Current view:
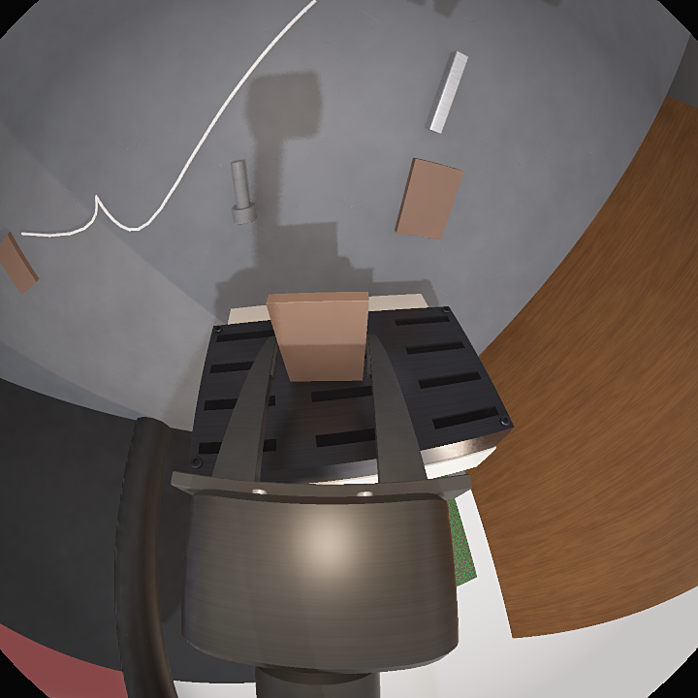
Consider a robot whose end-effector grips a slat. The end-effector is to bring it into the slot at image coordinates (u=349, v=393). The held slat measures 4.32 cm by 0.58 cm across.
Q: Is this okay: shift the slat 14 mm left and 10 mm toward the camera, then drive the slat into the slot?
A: No. That move goes the wrong way. Swing the slat's tail end 7 degrees away from the camera, pivoting on its tip. Twist it 8 degrees counterclockwise, as seen from its tail end. Move the slat 14 mm right and 10 mm toward the camera. Then guide it straight in.
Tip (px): [326, 377]
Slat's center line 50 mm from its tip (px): [319, 321]
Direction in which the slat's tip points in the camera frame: [0.00, 0.60, 0.80]
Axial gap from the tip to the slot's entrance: 2 mm
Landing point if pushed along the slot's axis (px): [326, 379]
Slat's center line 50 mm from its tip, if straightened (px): [323, 312]
